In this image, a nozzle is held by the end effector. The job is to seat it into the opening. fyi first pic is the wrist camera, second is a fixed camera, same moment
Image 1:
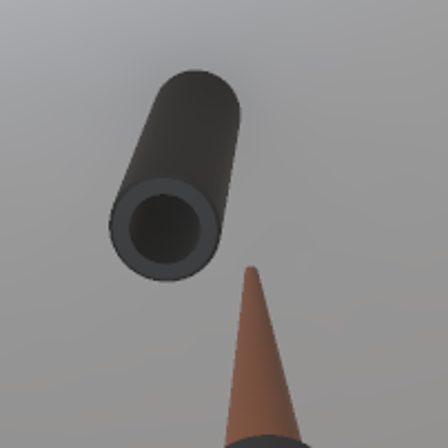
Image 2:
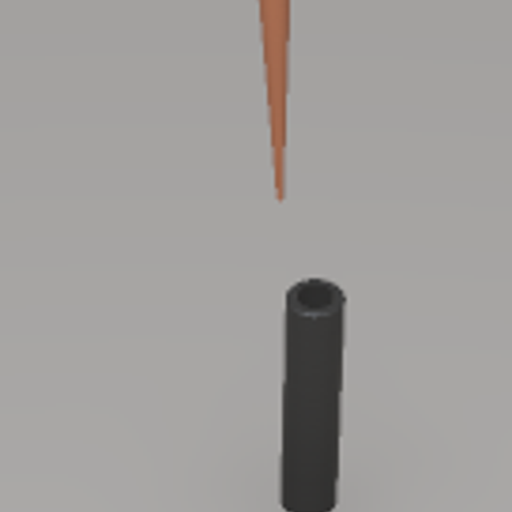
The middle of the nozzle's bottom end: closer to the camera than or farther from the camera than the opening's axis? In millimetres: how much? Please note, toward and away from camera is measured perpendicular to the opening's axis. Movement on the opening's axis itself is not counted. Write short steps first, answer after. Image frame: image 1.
Image 1: tip at [251, 272], opening at [164, 229]
Image 2: tip at [279, 198], opening at [315, 296]
Let g be the gap along the axis, d the offset away from image 1's camera, and s the offset to the right in image 1
s ≈ 8.7 mm
In image 1 it looks 1.5 mm out along the axis: 0.29 g + 0.95 d - 0.08 s = 1.5
In image 2 it looks 17.7 mm out along the axis: 0.78 g + 0.32 d + 0.54 s = 17.7
Solving: g = 18.0 mm, d = -3.2 mm
So: closer, 3.2 mm
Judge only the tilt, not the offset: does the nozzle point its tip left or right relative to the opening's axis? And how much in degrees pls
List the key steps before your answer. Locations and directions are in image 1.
Tip at [251, 272]
30 mm back along its center line: [259, 395]
If it were straight, that would be at [238, 399]
The difference has a component of 20.5 px right
At about 13.73 px/mm, that's 20.5 / 13.73 = 1.5 mm
Its back end leans asin(1.5 / 30) = 3° that way, so its tip points left
So: left, 3°
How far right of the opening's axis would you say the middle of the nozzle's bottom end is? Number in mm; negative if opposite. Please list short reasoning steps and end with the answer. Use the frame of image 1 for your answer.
Tip at [251, 272], opening at [164, 229]
Gap along the axis ≈ 18.0 mm
Pushed straight in, it lands at [257, 216]
Its miss has a component of 88.5 px right
Scale that way ≈ 10.16 px/mm
Offset = 88.5 / 10.16 = 8.7 mm
So: 8.7
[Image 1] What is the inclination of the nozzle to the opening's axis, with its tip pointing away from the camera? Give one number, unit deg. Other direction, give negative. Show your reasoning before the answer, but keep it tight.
If it were straight, the nozzle would be seen about 18° from end-on
It's seen about 17° from end-on
Its back end leans 18 - 17 = 1° closer to the camera, so its tip points farther from the camera
So: 1
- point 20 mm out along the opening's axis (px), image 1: [146, 293]
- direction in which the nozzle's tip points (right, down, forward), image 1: [-0.06, -0.37, 0.93]
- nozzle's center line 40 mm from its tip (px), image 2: [274, 12]
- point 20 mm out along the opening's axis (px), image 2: [318, 210]
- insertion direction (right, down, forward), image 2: [0.05, 0.70, 0.71]
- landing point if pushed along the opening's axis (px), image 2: [278, 275]
